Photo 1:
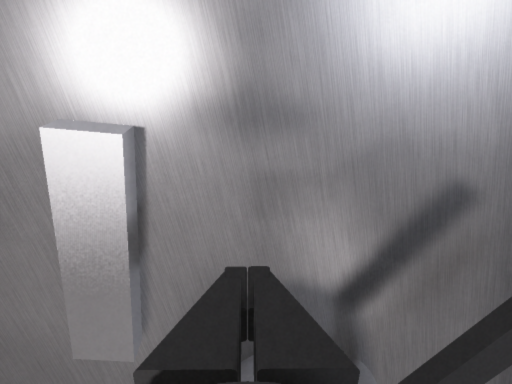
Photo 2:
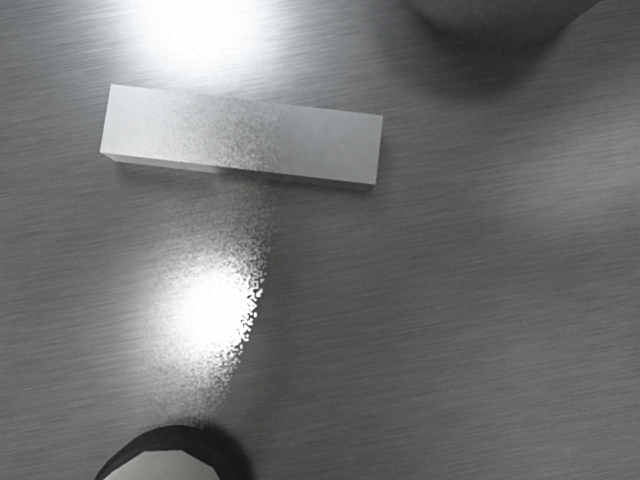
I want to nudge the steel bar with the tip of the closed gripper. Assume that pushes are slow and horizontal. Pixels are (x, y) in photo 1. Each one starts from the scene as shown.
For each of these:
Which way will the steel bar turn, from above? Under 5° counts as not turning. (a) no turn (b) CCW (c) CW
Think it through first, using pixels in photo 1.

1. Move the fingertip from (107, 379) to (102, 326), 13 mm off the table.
Center of mass: (100, 253)
Looking along the push, its line passes 2 mm left of the center of mass.
That leaves almost no lever to turn it.
Answer: a

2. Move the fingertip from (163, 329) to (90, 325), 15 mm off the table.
Center of mass: (100, 253)
Looking along the push, its line passes 55 mm left of the center of mass.
Pushing on the left turns it clockwise.
Answer: c
